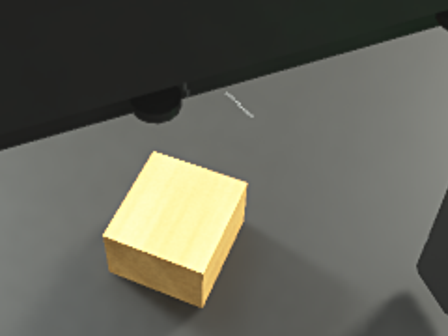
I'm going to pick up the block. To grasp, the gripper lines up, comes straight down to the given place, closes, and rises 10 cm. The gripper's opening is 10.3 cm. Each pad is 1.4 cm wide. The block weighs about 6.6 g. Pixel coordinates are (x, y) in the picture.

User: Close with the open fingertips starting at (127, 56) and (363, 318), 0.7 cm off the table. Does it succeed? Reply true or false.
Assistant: false
